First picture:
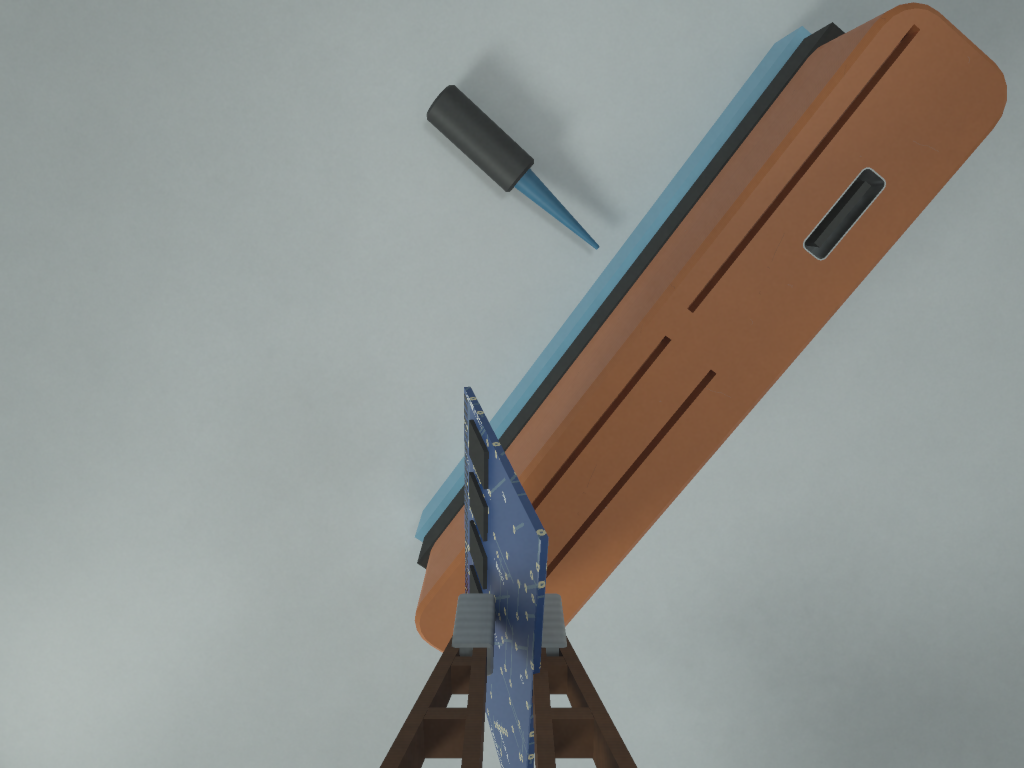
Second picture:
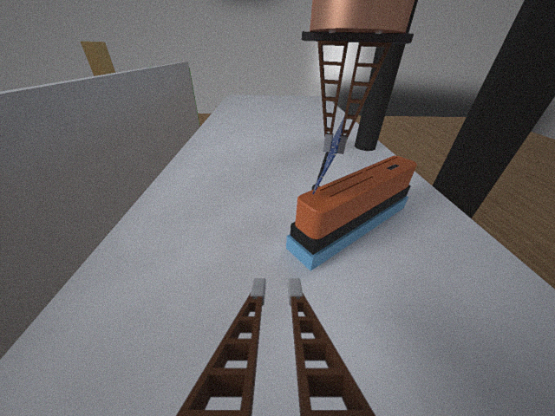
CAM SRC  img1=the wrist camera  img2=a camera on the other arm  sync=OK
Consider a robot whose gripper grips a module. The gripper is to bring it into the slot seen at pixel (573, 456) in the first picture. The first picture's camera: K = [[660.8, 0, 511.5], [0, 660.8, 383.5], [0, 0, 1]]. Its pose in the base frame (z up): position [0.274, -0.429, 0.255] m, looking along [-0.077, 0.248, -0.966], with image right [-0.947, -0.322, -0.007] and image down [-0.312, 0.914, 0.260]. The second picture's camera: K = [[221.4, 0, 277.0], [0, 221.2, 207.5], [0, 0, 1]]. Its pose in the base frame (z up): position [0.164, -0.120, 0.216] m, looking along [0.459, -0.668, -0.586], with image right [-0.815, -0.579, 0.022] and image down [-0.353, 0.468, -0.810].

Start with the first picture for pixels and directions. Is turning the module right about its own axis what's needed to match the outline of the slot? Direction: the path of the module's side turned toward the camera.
Yes
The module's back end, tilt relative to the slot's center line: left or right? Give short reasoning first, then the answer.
Leading end at [467, 526]
50 mm back along its center line: [523, 682]
If it were straight, that would be at [448, 649]
The difference has a component of 72.4 px right
At about 5.15 px/mm, that's 72.4 / 5.15 = 14.1 mm
Its back end leans asin(14.1 / 50) = 16° that way, so its leading end points left
Answer: Right
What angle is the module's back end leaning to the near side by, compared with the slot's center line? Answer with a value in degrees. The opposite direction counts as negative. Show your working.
If it were straight, the module would be seen about 28° from end-on
It's seen about 40° from end-on
Its back end leans 40 - 28 = 12° to the far side, so its leading end points to the near side
Answer: -12
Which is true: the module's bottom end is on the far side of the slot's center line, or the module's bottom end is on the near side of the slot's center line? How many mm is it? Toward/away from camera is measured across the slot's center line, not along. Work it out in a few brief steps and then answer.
The first picture: leading end at [467, 526], slot at [573, 456]
The second picture: leading end at [320, 171], slot at [342, 180]
Let g be the gap along the axis, d the offset away from the first picture's camera, and s the offset to the right in the first picture
s ≈ -29.0 mm
In the first picture it looks 12.0 mm out along the axis: 0.37 g + 0.91 d + 0.2 s = 12.0
In the second picture it looks 5.6 mm out along the axis: 0.89 g - 0.46 d + 0.03 s = 5.6
Solving: g = 14.4 mm, d = 13.7 mm
Answer: 13.7 mm to the far side
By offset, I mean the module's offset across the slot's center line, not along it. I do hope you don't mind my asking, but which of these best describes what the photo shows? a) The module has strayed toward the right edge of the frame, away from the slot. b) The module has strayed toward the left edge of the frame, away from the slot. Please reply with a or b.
b
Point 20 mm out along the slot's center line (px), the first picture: [580, 485]
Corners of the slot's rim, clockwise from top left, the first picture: [661, 339], [667, 344], [493, 562], [487, 558]
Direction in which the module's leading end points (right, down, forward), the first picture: [-0.28, -0.43, 0.86]
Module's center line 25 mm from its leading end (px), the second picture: [328, 155]
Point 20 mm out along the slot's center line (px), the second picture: [346, 166]
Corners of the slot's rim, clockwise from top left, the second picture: [320, 189], [361, 172], [362, 172], [321, 190]
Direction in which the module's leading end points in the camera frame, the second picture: [-0.24, 0.60, 0.76]
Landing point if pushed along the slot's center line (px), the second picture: [318, 182]
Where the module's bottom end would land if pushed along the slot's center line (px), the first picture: [471, 503]
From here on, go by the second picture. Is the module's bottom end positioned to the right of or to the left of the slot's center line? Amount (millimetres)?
28.9 mm left
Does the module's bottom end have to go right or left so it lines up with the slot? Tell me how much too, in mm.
28.9 mm right
